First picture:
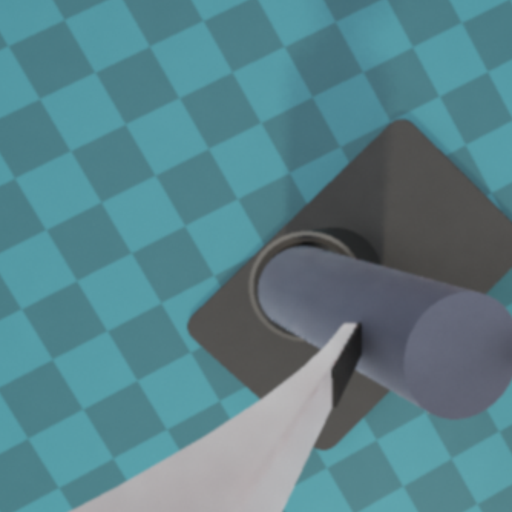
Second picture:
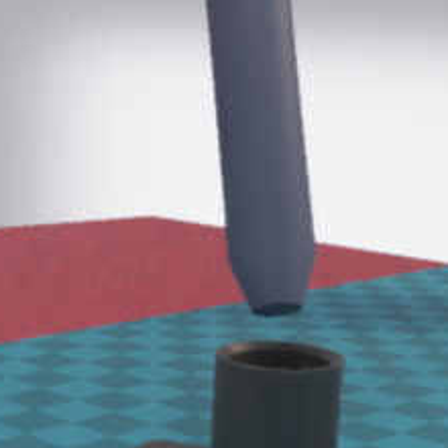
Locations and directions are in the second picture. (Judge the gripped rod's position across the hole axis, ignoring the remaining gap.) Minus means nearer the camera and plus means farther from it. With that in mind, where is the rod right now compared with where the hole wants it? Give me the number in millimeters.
-3.9 mm

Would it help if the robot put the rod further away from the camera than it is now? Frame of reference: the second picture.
Yes

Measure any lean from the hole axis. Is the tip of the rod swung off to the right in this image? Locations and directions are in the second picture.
Yes.

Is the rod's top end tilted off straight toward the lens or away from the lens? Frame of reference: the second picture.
Away from the lens, 27 degrees.

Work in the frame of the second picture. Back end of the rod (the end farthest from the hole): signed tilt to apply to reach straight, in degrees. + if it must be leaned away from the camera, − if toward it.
-27°

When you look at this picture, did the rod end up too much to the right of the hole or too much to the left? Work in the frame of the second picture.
left

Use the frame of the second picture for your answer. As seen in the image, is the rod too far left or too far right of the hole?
Too far left
